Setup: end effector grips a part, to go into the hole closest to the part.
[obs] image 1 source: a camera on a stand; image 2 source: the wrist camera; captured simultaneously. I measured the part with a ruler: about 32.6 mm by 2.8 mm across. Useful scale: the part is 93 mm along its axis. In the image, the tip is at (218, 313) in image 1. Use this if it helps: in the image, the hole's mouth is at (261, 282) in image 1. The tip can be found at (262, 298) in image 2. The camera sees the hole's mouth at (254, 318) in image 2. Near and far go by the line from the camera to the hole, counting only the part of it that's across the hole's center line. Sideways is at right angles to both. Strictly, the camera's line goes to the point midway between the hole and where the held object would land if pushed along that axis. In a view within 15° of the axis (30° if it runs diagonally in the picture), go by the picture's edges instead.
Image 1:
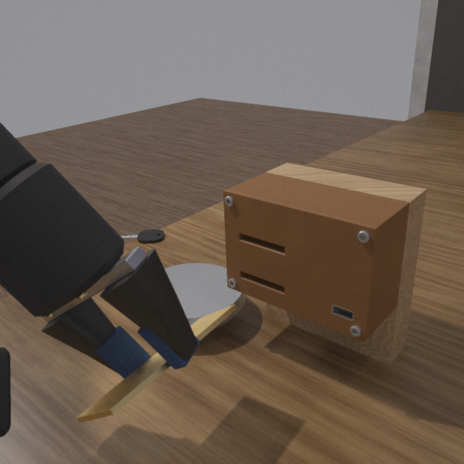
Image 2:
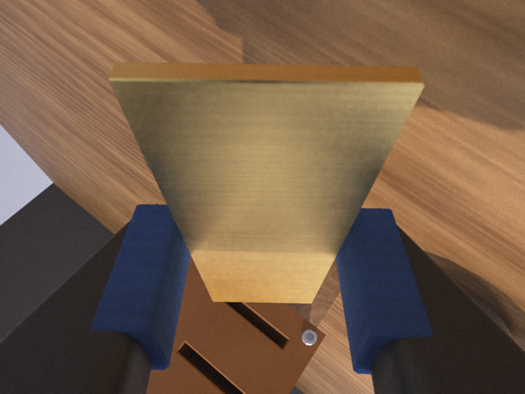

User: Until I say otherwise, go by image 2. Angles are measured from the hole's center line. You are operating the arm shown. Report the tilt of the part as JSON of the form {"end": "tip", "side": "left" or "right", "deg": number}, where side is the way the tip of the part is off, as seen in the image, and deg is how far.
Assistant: {"end": "tip", "side": "right", "deg": 4.1}
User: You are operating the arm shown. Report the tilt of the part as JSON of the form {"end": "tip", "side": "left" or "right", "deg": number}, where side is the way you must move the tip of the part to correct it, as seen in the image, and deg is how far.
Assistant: {"end": "tip", "side": "left", "deg": 4.1}
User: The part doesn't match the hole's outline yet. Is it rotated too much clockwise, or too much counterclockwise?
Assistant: It's rotated too much counterclockwise.
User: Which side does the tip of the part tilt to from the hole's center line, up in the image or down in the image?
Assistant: Down
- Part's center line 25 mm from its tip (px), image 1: (191, 335)
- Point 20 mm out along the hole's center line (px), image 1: (242, 295)
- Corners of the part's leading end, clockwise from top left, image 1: (199, 318), (235, 303), (237, 308), (202, 322)
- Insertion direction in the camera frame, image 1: [0.64, -0.34, 0.69]
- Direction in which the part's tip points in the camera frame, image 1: [0.56, -0.36, 0.74]
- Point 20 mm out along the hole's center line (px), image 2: (256, 310)
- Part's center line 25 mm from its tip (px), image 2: (262, 275)
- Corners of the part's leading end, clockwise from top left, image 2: (213, 293), (311, 295), (311, 303), (212, 301)
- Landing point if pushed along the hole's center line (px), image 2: (254, 317)
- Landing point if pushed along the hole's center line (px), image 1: (261, 283)
